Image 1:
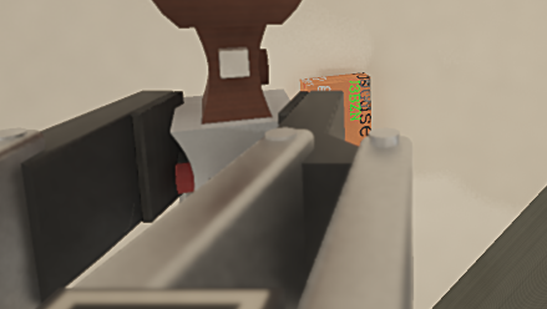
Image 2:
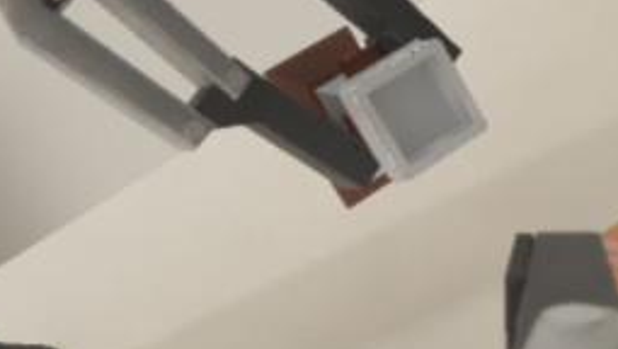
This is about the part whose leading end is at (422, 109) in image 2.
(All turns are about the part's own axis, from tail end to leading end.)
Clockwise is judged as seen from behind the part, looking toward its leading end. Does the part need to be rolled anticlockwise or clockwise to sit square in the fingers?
Clockwise
